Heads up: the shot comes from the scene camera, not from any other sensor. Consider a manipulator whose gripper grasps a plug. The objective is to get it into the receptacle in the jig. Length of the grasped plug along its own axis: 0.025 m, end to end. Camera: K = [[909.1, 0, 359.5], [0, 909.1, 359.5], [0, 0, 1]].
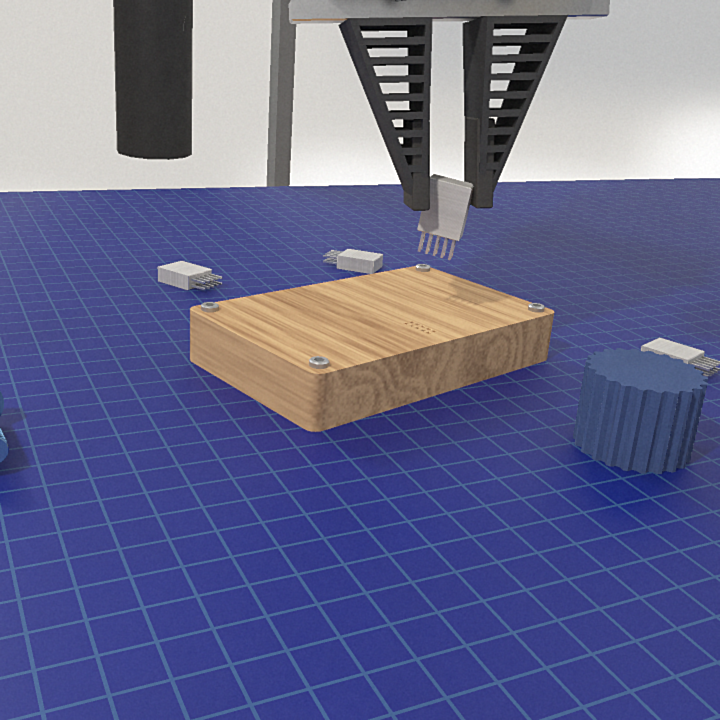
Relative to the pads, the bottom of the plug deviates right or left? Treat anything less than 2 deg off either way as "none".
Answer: left

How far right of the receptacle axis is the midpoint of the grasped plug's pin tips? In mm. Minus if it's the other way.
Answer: 2.3

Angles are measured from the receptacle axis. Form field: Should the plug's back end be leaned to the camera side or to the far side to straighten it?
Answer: The back end should be leaned 5° to the far side.

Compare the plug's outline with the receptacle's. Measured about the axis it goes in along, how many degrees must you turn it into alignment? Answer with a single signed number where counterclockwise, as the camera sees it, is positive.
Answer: -32 degrees

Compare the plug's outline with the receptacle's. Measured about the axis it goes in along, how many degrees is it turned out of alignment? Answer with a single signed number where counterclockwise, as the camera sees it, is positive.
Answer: +32 degrees

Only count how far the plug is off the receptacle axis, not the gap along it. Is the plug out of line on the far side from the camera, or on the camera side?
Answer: On the far side from the camera, 12.6 mm.

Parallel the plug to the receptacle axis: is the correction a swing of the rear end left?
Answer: yes

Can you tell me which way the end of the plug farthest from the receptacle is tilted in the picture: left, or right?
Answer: Right

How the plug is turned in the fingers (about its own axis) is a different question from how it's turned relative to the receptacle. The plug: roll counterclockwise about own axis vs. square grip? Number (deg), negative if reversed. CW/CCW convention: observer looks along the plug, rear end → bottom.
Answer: -24
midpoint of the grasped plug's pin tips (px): [434, 254]
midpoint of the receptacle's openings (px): [420, 327]
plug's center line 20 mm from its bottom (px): [448, 194]
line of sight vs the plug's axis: 71 deg
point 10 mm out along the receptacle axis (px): [423, 297]
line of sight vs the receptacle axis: 71 deg
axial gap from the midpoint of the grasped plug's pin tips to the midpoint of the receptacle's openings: 20.8 mm
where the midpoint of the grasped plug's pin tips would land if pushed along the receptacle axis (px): [428, 315]
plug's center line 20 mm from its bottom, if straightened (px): [441, 192]
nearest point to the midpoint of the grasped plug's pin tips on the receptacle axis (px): [426, 263]
